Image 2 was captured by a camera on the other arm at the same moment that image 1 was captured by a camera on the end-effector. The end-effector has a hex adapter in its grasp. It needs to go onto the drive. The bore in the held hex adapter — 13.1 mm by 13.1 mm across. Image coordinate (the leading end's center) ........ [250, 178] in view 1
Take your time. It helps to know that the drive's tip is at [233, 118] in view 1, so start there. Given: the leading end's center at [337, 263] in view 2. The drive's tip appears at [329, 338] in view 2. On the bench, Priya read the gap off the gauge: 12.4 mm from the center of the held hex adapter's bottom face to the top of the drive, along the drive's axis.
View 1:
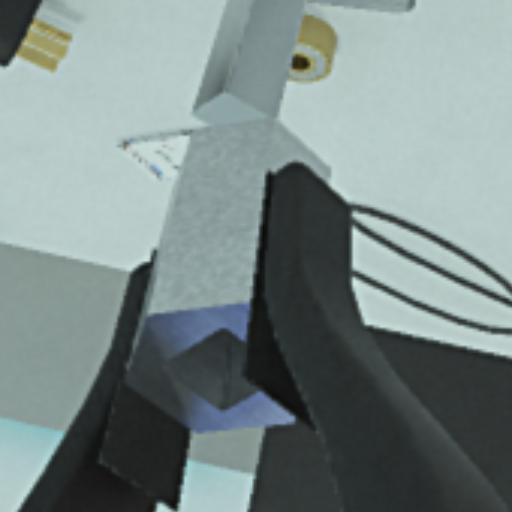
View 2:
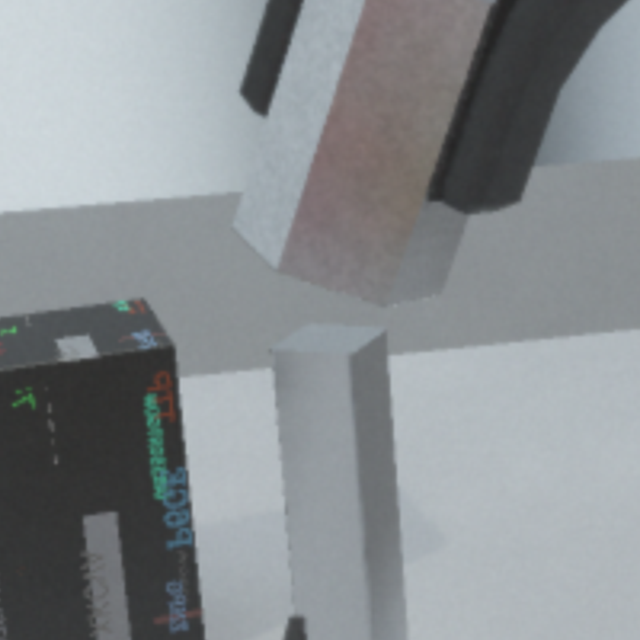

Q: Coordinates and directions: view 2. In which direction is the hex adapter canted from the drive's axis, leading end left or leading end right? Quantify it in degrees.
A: Left, 22°
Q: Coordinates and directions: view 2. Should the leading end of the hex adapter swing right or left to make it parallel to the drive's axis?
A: Right
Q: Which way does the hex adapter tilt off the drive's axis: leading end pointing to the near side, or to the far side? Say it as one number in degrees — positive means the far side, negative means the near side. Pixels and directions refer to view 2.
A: 4
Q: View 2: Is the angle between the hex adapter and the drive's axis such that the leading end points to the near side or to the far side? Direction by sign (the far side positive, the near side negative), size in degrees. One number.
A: 4
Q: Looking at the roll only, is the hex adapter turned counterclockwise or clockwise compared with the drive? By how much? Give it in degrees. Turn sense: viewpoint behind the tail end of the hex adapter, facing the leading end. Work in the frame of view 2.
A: Clockwise, 8°
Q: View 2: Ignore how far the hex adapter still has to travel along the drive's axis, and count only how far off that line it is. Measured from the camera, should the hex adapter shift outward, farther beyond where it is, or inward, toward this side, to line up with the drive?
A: Outward
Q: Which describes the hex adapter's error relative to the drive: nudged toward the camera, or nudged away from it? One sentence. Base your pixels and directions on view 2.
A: It's nudged toward the camera.
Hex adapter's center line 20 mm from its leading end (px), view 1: [239, 258]
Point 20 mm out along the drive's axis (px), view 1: [207, 211]
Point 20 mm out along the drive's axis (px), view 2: [318, 200]
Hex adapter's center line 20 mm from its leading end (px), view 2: [382, 127]
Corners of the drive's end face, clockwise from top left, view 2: [268, 349], [308, 323], [388, 328], [351, 354]
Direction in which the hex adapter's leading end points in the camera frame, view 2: [-0.34, 0.91, 0.25]
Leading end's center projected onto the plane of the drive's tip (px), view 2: [343, 349]
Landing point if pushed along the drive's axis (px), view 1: [265, 121]
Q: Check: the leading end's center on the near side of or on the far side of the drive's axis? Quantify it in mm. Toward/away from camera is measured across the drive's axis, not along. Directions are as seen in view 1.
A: Near side, 1.8 mm
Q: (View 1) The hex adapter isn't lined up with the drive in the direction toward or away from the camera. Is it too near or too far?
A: Too near
